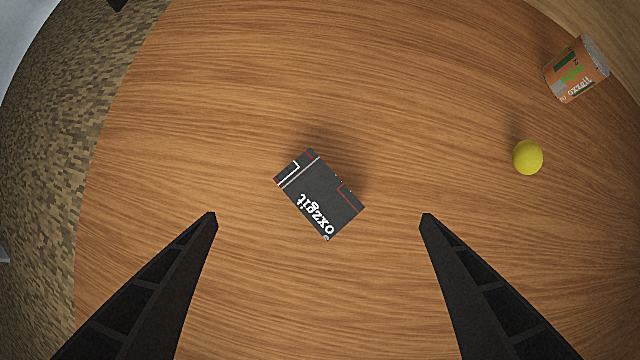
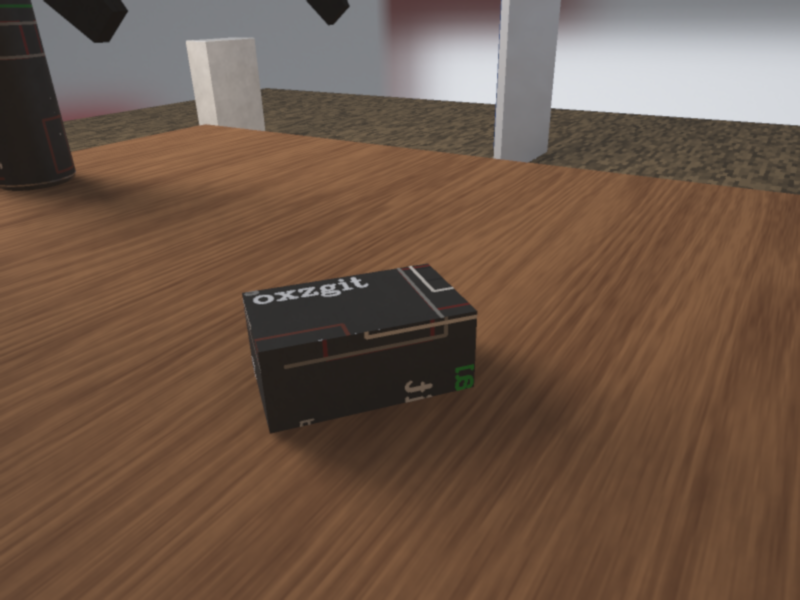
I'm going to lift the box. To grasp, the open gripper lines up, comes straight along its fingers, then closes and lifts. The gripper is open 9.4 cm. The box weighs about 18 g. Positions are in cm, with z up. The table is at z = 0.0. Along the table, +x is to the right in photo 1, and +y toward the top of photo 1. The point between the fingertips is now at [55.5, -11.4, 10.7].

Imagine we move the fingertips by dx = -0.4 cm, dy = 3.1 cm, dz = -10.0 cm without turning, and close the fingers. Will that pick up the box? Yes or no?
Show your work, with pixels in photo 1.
Open fingertips: [259, 188] and [367, 189]
Their height above the table: 0.7 cm
Way in: clear.
The fingers overlap it by 3.0 cm from their tips.
Width at the pads: 6.1 cm
Once gripped, the pads press on it about 5° from head-on.
Weight: about 18 g
Center of mass: [318, 195]
The pads can hold that.
Answer: Yes

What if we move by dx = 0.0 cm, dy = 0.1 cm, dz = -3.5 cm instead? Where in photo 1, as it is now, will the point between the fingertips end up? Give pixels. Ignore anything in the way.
[318, 222]

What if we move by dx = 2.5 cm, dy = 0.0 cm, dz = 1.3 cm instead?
[383, 220]
